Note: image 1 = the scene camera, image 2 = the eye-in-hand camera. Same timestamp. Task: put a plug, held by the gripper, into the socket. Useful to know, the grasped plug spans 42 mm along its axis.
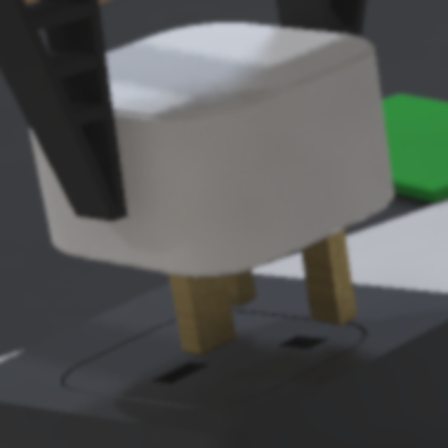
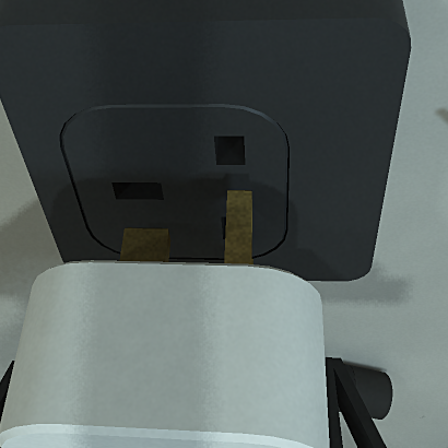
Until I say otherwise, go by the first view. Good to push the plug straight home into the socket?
No. Swing the plug's rear end 2° left and 2° to the far side, pivoting on its leading end. Shift the plug 5.5 mm left and 3.8 mm to the far side. Then slide it straight in.
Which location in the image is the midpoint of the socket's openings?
(213, 356)
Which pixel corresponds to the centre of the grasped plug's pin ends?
(243, 330)
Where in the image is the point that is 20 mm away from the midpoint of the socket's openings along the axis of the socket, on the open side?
(187, 234)
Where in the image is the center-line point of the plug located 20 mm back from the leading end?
(222, 207)
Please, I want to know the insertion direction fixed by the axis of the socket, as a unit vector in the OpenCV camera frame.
[0.15, 0.87, 0.48]
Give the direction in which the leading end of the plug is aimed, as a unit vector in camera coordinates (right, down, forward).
[0.10, 0.86, 0.51]
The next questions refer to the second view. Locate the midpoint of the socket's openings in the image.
(179, 191)
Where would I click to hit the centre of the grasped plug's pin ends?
(189, 233)
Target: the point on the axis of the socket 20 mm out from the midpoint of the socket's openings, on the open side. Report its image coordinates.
(168, 290)
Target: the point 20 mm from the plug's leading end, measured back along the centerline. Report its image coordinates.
(180, 338)
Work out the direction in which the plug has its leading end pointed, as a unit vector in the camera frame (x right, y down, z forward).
[0.08, -0.76, 0.64]
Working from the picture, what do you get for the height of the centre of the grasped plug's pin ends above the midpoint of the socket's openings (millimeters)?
4.4 mm
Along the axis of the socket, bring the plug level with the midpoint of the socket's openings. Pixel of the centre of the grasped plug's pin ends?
(190, 213)
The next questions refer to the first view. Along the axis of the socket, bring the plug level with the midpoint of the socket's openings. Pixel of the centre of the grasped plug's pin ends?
(248, 356)
